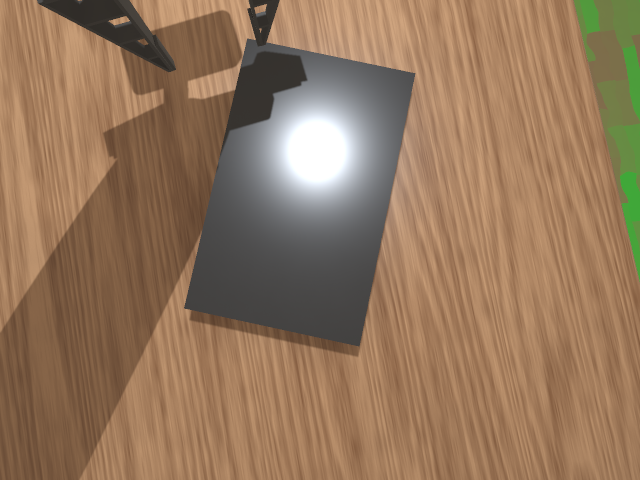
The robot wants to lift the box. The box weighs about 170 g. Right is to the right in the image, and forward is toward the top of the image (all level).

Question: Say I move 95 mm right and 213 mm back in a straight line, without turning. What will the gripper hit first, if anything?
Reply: Nothing
